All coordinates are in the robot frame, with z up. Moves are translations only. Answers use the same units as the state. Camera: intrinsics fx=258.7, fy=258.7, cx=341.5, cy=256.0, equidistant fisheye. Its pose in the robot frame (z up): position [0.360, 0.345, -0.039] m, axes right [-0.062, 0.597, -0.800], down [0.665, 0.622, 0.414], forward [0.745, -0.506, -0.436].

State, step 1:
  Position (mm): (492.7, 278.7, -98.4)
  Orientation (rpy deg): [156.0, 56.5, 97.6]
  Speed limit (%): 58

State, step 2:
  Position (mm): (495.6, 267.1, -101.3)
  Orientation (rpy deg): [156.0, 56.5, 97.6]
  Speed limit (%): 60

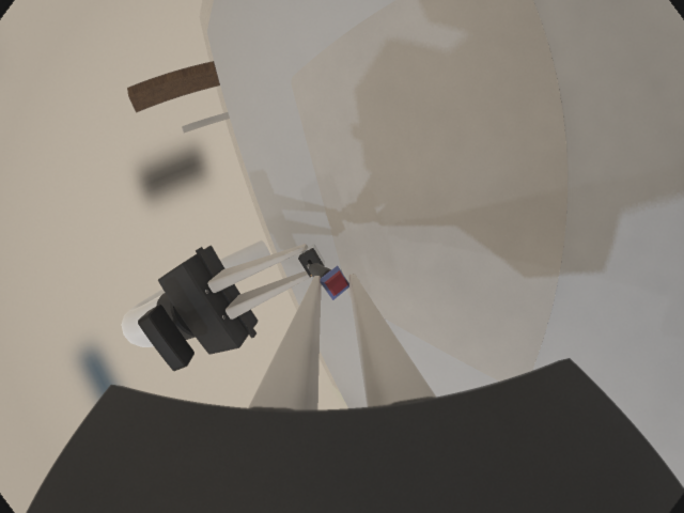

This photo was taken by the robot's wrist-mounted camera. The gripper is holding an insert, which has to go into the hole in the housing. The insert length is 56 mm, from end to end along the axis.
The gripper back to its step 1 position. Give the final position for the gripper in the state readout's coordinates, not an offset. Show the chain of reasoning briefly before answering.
Now at (495.6, 267.1, -101.3)
Move by (-2.9, 11.6, 2.9)
x: 495.6 - 2.9 = 492.7
y: 267.1 + 11.6 = 278.7
z: -101.3 + 2.9 = -98.4
Final answer: (492.7, 278.7, -98.4)
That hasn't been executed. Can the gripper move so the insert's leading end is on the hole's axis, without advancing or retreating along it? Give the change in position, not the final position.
(0.1, 0.0, 0.1)
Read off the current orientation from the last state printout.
[156.0, 56.5, 97.6]
